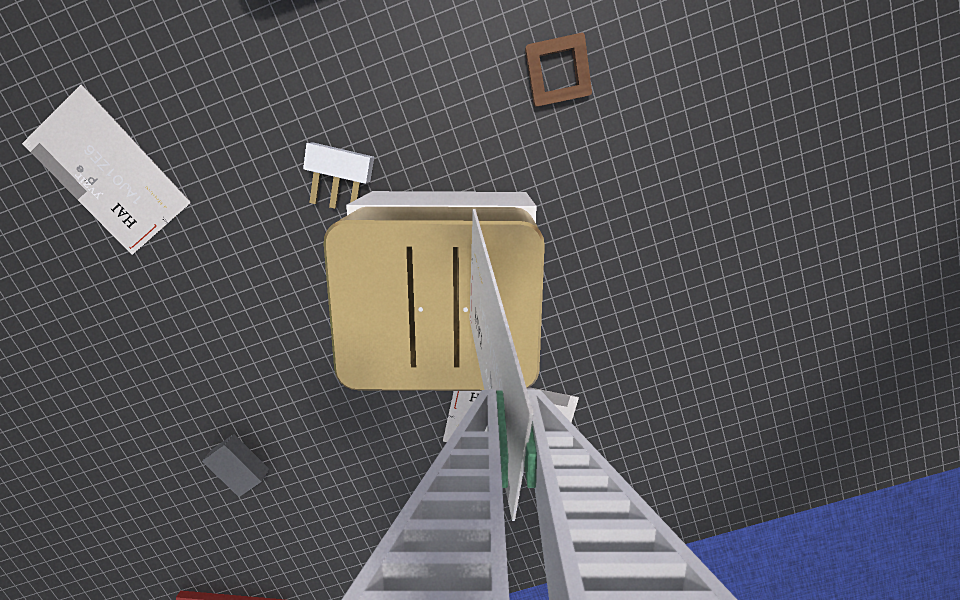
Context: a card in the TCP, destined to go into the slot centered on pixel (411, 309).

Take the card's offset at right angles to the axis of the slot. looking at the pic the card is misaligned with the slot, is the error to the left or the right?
to the right

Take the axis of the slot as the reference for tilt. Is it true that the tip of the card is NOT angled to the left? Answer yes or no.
no

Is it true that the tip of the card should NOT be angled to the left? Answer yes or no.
yes

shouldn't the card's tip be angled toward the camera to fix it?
no

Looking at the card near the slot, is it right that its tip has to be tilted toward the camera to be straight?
No

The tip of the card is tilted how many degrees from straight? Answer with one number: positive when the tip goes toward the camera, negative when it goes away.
+22°

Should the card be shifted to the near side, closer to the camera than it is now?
No

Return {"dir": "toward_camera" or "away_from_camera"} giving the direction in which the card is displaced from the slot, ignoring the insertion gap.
{"dir": "toward_camera"}

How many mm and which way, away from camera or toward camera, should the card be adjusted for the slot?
30.3 mm away from the camera.
